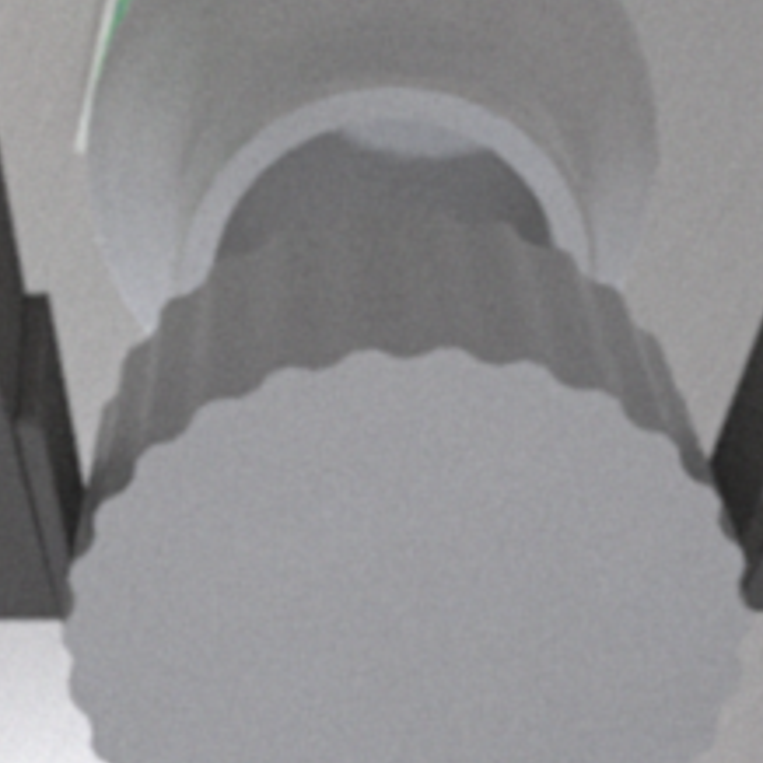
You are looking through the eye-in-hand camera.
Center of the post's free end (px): (385,291)
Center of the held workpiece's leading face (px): (390,492)
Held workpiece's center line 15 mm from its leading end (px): (397,578)
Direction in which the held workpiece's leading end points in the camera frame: [0.01, -0.59, 0.81]
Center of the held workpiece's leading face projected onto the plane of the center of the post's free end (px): (370,292)
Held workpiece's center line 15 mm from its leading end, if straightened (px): (398,577)
